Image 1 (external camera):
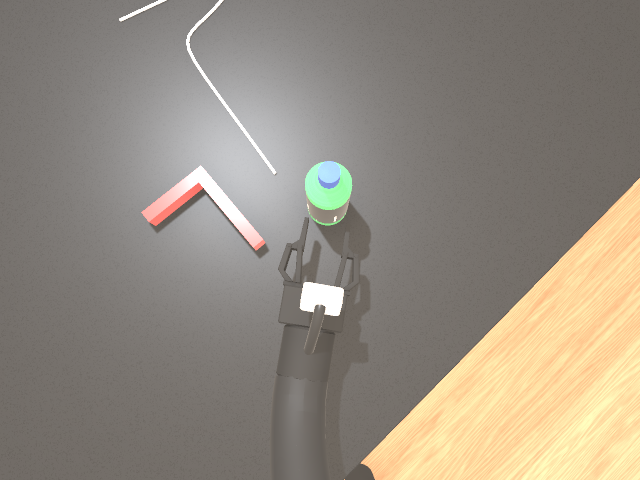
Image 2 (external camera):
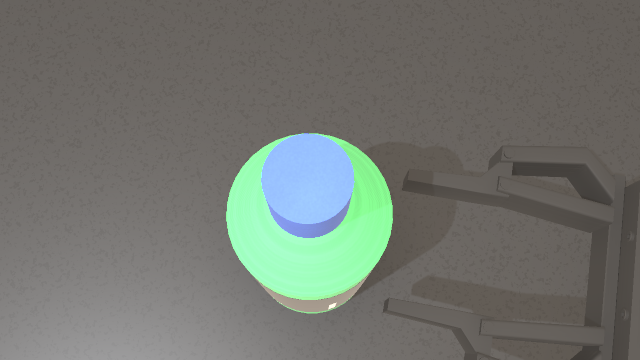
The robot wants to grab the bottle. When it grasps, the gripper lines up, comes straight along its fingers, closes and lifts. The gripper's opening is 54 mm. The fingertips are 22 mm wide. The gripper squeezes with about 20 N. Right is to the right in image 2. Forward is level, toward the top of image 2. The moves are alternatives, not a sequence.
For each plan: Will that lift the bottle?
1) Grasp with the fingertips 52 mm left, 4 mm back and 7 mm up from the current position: No.
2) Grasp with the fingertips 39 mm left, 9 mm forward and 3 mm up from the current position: No.
